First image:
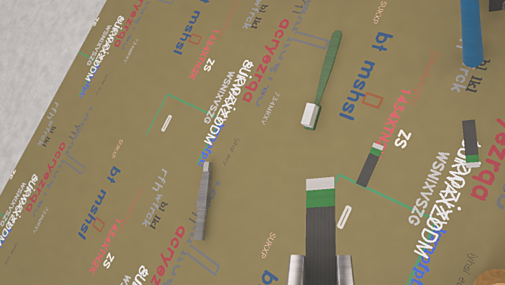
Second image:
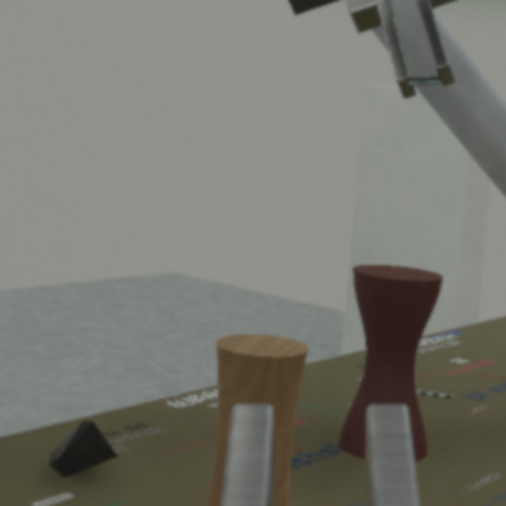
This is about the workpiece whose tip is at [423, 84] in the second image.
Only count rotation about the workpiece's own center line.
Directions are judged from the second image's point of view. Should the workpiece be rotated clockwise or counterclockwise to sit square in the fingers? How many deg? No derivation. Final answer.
16.7° counterclockwise

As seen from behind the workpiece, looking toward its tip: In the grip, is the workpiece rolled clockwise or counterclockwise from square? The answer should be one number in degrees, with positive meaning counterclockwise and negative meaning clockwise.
16.7

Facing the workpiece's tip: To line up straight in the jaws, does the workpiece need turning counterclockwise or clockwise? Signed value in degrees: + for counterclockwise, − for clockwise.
16.7
